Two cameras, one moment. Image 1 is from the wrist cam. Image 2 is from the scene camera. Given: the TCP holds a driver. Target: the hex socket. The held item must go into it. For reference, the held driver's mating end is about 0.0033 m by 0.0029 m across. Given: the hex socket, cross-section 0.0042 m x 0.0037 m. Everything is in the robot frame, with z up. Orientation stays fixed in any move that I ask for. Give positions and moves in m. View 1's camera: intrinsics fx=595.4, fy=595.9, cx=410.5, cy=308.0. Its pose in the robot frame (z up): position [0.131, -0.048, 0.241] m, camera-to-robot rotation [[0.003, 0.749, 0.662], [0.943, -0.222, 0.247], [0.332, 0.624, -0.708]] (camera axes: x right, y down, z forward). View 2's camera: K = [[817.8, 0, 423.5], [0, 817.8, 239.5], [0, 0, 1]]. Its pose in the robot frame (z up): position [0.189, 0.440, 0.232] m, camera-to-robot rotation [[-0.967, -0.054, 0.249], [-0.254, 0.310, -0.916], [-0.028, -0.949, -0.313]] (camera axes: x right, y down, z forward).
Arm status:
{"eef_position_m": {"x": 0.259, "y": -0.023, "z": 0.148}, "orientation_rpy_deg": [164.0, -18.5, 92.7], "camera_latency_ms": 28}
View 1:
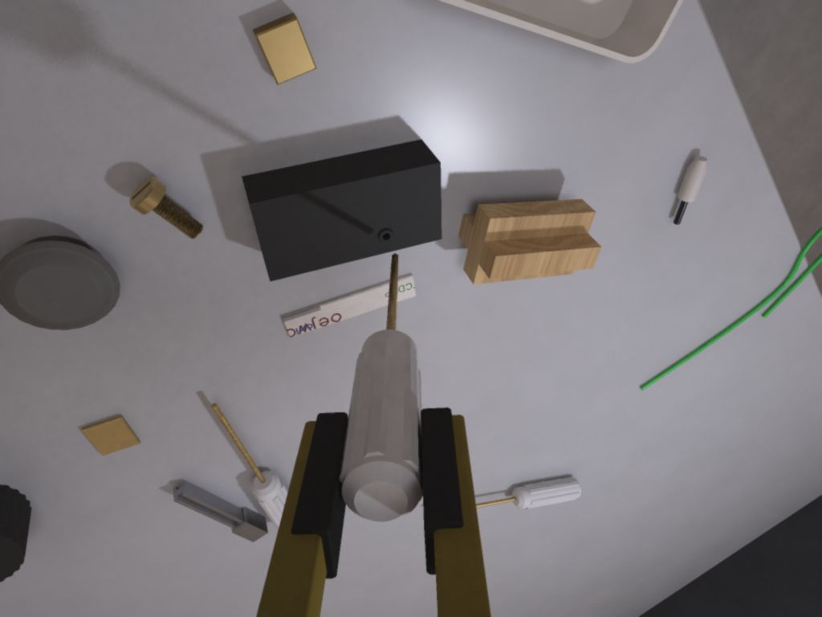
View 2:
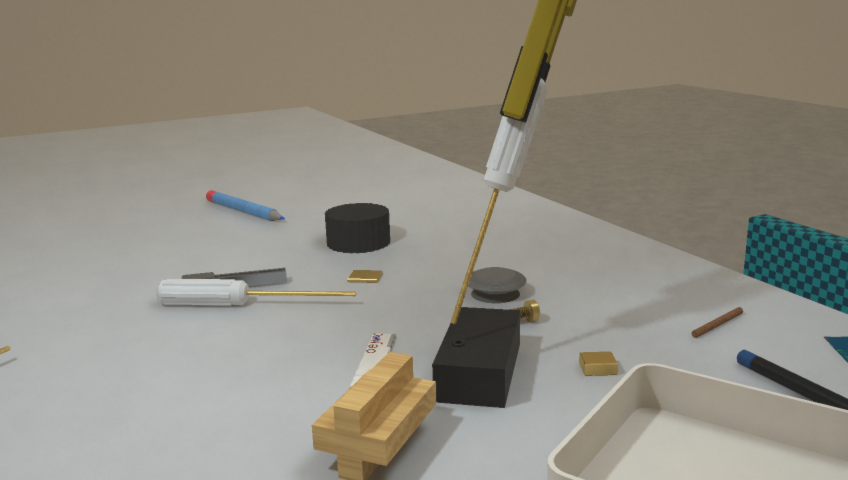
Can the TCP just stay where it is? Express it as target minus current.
{"x": 0.000, "y": 0.000, "z": 0.000}
